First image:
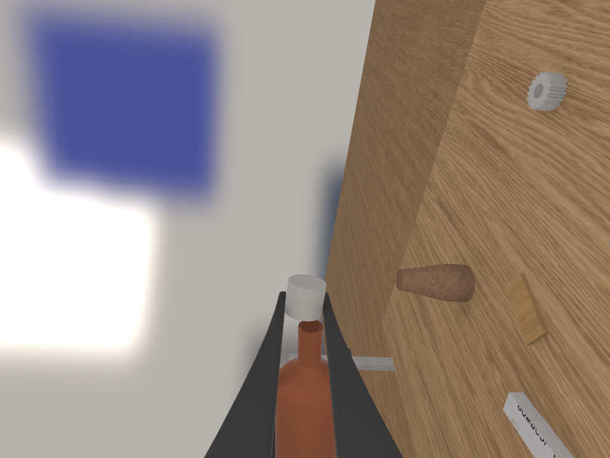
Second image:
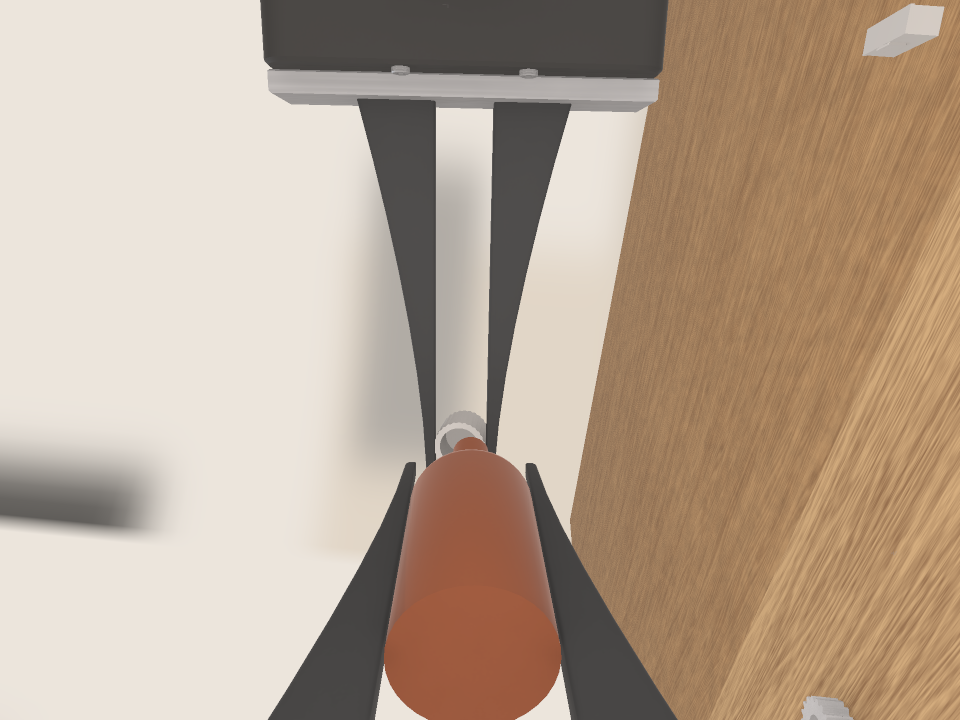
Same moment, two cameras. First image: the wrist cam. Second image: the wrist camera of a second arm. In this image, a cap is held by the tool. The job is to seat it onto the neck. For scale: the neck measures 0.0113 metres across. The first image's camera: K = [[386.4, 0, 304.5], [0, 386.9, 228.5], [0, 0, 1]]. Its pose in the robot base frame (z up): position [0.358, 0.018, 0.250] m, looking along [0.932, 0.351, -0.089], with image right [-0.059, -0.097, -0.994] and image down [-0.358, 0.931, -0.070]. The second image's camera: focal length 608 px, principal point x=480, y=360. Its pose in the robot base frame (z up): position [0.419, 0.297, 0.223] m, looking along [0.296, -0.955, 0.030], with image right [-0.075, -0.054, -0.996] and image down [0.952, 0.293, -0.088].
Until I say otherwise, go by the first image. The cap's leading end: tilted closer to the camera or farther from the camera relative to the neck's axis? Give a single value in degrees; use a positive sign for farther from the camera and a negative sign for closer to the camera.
-7
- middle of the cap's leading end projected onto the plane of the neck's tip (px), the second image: x=459, y=455
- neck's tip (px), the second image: x=470, y=452
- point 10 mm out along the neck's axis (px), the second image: x=470, y=439
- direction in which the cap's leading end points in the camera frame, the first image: [-0.14, 0.96, 0.25]
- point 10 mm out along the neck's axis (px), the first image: x=311, y=306
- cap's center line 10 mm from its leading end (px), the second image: x=463, y=437
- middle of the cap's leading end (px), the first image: x=302, y=312
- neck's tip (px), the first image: x=310, y=325
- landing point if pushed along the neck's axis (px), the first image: x=302, y=324
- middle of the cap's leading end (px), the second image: x=459, y=447
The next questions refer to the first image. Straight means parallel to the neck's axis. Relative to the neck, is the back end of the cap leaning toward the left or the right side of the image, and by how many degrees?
Toward the right side, 7 degrees
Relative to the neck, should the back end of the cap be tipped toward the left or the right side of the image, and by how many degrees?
Toward the left side, 7 degrees
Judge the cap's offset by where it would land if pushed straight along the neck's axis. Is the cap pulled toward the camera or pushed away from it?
pushed
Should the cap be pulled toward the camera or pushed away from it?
pulled
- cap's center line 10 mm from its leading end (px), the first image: x=306, y=291
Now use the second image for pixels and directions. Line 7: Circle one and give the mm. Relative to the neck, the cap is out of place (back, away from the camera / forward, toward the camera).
Back, away from the camera, 1.1 mm
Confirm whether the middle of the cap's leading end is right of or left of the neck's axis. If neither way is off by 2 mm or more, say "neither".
left
